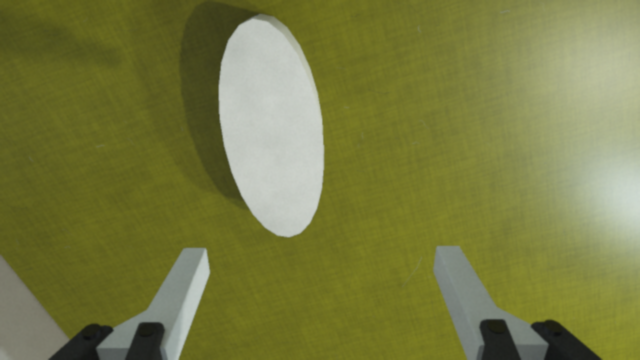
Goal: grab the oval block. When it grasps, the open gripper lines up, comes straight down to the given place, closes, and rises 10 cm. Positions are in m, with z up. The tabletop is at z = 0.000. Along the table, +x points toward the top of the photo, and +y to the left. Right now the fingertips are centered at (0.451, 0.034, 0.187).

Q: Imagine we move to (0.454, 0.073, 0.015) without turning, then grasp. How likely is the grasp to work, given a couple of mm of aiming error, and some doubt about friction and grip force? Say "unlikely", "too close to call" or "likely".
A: too close to call
